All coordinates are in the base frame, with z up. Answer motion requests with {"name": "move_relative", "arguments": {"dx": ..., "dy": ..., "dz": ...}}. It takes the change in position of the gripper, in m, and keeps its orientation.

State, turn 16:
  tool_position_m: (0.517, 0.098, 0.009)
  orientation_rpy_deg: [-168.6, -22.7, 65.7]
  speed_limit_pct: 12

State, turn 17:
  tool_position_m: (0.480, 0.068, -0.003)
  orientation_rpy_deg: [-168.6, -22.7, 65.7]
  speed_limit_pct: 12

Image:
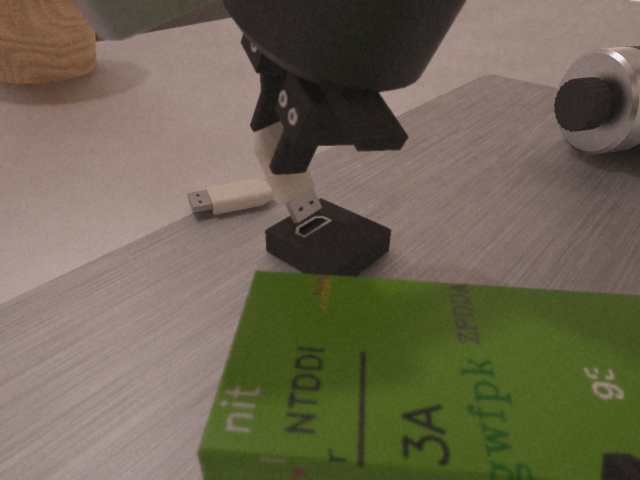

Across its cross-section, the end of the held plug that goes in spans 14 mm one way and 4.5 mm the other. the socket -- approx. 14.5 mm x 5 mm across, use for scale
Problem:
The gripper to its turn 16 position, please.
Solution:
{"name": "move_relative", "arguments": {"dx": 0.037, "dy": 0.030, "dz": 0.012}}

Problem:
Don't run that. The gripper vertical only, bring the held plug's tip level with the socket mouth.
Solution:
{"name": "move_relative", "arguments": {"dx": 0.000, "dy": 0.000, "dz": -0.004}}
